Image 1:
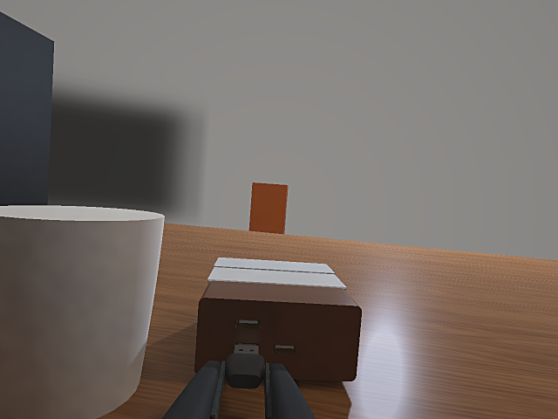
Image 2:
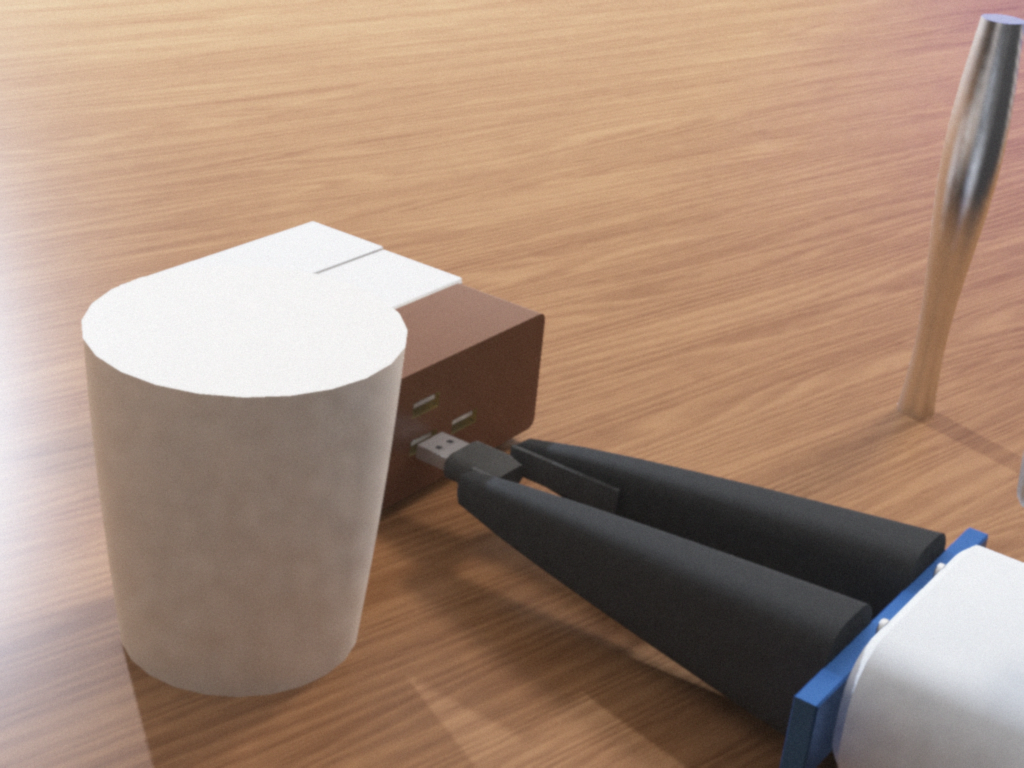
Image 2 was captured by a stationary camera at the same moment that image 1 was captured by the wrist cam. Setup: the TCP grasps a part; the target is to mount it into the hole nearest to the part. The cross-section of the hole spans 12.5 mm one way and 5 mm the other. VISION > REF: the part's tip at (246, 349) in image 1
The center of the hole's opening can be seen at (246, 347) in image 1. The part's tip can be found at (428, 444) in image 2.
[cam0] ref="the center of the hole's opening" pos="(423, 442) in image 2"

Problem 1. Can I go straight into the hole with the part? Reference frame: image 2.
Yes. It's lined up and straight, so guide it straight in.
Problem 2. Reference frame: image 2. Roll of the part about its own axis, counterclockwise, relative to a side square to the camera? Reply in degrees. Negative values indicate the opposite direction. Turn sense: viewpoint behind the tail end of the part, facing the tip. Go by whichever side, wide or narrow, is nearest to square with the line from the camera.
33
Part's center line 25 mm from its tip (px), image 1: (244, 375)
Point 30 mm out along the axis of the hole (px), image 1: (244, 379)
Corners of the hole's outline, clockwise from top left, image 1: (234, 342), (259, 343), (258, 352), (234, 351)
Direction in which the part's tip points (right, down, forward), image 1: [-0.06, -0.06, 1.00]
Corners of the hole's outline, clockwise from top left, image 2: (410, 441), (437, 428), (435, 442), (409, 456)
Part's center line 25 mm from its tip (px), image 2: (496, 474)
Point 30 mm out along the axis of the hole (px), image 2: (505, 478)
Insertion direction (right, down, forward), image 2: [-0.80, -0.32, 0.50]
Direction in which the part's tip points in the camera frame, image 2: [-0.80, -0.32, 0.51]
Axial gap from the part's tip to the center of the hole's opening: 2.1 mm
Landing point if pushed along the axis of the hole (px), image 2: (423, 442)
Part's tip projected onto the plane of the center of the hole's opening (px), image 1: (246, 347)
